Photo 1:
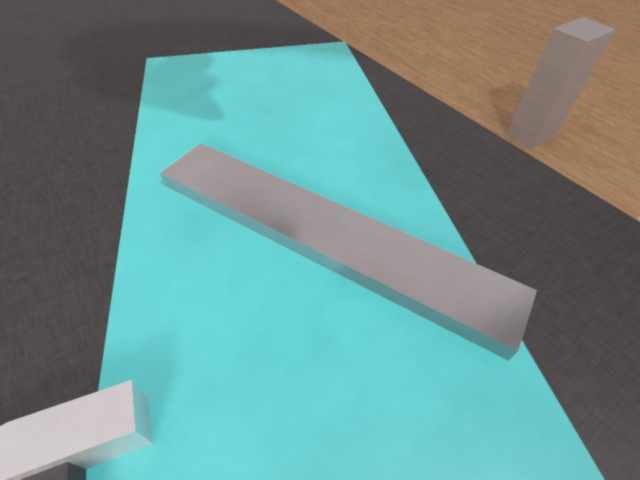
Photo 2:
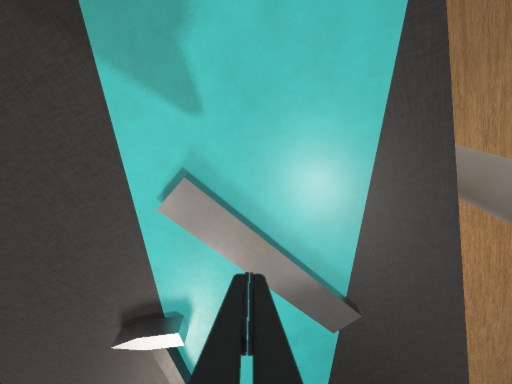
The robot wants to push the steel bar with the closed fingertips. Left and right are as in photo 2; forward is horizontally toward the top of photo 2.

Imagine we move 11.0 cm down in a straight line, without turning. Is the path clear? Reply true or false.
true
